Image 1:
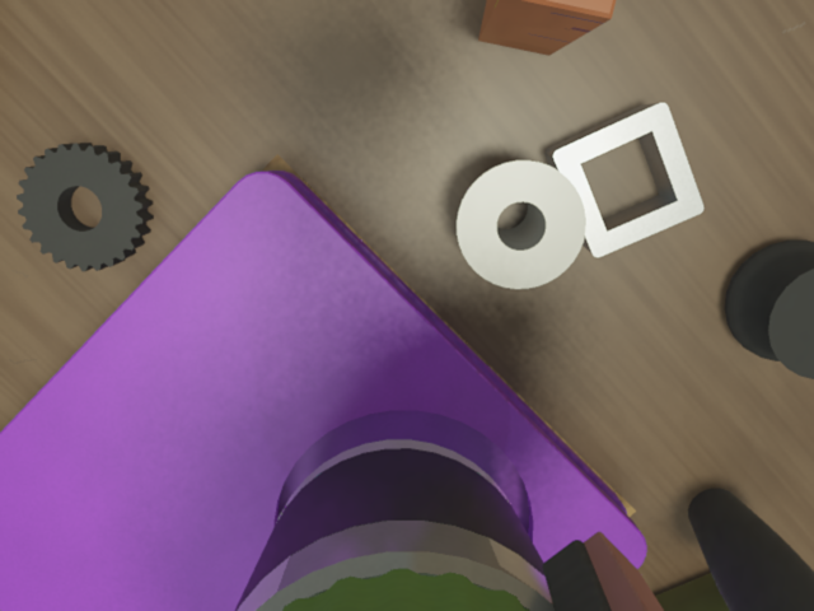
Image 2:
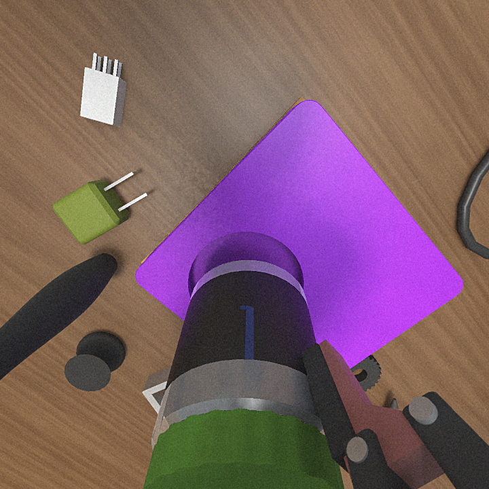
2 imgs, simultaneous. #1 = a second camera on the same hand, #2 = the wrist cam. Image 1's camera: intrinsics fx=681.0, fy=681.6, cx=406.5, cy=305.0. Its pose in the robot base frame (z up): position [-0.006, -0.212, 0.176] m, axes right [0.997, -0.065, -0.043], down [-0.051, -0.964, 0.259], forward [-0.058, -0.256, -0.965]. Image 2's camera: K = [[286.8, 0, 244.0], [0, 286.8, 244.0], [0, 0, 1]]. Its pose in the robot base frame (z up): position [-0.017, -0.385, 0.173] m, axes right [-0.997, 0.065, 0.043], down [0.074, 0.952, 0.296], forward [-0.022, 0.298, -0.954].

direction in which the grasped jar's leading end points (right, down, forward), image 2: [0.03, -0.51, 0.86]
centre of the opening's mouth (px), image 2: [245, 286]
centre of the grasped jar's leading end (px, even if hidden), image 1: [398, 564]
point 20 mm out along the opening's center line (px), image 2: [245, 305]
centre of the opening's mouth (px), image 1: [403, 532]
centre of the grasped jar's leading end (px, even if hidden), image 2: [248, 305]
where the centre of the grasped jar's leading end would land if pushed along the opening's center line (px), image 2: [248, 289]
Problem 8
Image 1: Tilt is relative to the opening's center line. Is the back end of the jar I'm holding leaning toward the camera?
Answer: Yes.
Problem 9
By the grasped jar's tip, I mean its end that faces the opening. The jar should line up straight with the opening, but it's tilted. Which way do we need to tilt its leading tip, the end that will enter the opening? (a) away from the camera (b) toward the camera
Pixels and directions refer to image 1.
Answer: b
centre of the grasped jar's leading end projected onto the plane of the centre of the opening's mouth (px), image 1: [398, 526]
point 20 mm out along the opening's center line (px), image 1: [404, 580]
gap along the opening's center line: 16.7 mm
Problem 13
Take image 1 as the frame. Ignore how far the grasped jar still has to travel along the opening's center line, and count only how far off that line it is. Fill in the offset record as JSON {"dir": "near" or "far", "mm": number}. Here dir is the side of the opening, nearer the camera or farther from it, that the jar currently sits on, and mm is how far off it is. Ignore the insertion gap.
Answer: {"dir": "near", "mm": 1.7}
